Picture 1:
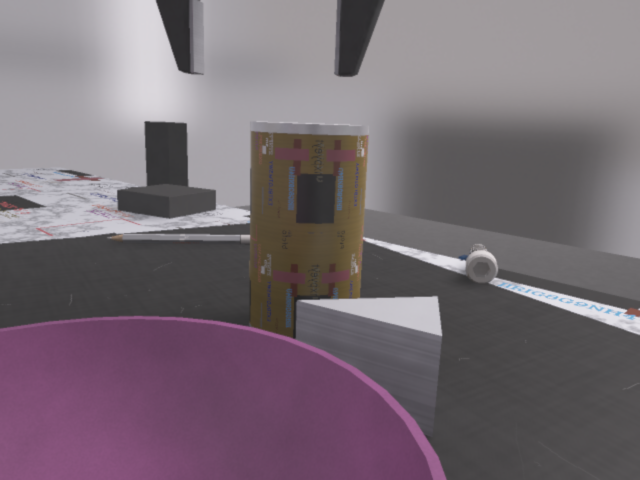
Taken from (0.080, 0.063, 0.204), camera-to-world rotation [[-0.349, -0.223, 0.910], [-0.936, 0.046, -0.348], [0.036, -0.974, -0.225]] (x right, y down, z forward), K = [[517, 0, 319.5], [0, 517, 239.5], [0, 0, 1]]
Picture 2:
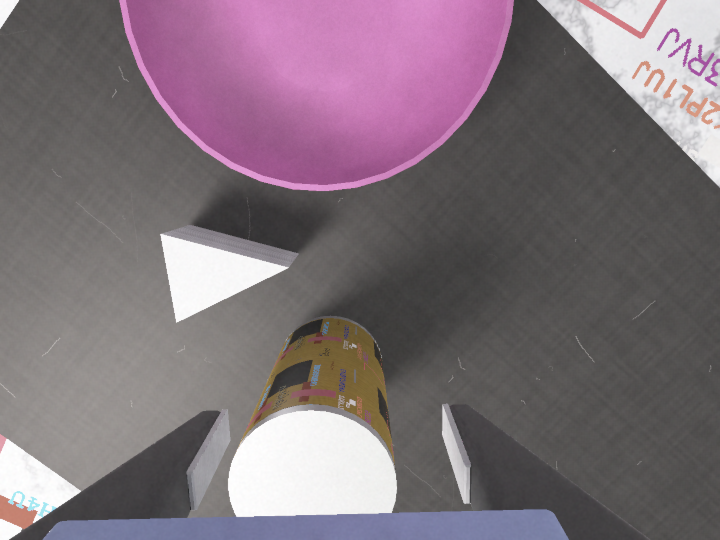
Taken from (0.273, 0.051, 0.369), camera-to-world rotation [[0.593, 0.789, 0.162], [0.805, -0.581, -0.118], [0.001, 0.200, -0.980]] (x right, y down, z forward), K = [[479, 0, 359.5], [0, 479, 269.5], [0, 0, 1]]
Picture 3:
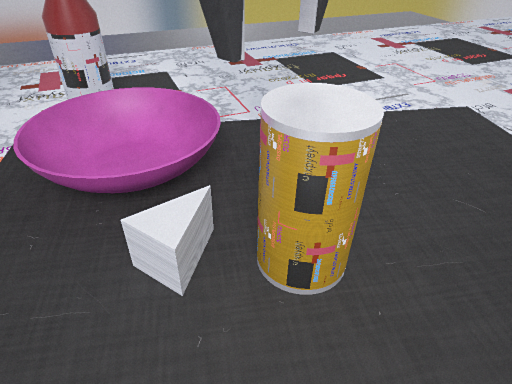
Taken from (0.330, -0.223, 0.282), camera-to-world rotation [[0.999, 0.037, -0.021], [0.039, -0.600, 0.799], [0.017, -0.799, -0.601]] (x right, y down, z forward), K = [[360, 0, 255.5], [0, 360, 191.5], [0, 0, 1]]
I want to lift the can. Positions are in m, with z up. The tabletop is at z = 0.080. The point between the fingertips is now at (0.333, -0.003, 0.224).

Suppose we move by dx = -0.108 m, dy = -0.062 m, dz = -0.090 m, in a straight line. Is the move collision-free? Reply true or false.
true

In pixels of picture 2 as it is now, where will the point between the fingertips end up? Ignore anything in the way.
(111, 234)

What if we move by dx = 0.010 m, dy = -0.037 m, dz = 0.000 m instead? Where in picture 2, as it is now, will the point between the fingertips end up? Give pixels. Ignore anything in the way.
(266, 502)

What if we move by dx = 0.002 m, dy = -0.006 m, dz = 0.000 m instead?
(323, 436)

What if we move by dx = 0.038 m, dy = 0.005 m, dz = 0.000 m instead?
(413, 495)

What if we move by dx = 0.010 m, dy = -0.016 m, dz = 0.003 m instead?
(314, 475)

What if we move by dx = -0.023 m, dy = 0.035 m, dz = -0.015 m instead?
(377, 294)

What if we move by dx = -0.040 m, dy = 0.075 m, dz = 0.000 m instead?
(456, 183)

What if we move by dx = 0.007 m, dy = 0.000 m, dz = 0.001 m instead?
(348, 439)

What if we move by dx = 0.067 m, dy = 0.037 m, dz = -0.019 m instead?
(521, 472)
